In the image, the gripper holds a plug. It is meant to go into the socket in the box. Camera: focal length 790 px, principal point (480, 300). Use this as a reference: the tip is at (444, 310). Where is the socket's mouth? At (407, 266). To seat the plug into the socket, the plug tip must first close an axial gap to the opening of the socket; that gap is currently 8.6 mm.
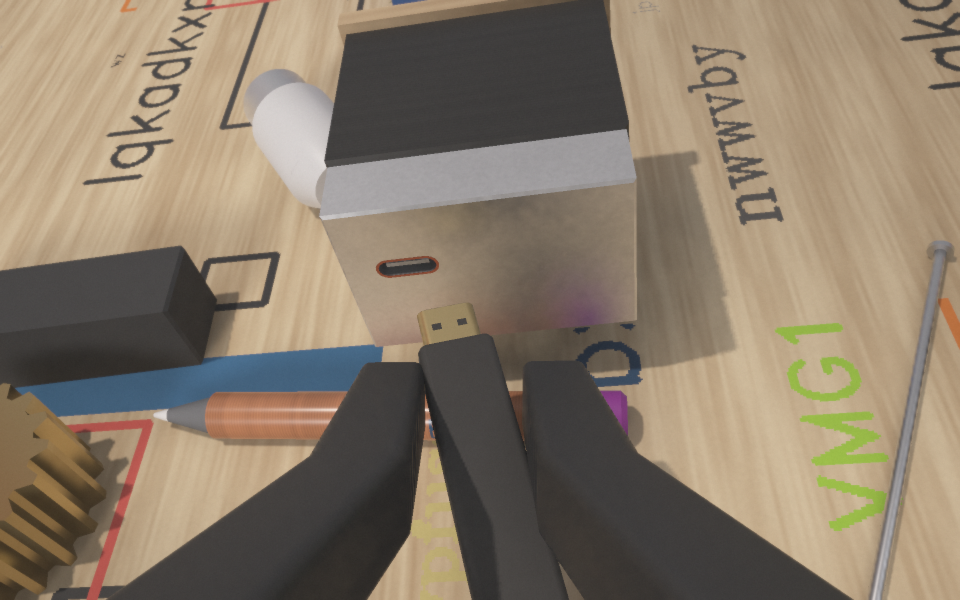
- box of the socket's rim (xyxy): [378, 257, 436, 275]
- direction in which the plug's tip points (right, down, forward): [-0.23, -0.80, 0.55]
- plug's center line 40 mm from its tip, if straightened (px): (438, 585)
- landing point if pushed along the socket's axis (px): (445, 266)

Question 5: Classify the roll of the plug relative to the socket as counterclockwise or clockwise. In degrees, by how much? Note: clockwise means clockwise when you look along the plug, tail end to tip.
clockwise, 9°

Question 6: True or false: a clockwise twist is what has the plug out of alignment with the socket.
True

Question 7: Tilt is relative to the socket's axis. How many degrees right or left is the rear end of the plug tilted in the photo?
13° right.

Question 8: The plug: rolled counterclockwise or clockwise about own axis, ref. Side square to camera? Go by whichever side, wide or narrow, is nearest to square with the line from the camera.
clockwise

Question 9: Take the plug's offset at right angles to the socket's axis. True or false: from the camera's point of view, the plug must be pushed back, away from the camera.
True

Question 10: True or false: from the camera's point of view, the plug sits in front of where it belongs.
True

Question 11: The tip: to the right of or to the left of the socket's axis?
right

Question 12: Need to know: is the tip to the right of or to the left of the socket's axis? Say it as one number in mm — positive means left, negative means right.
-5.8

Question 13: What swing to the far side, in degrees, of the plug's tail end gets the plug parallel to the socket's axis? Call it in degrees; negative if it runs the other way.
-4
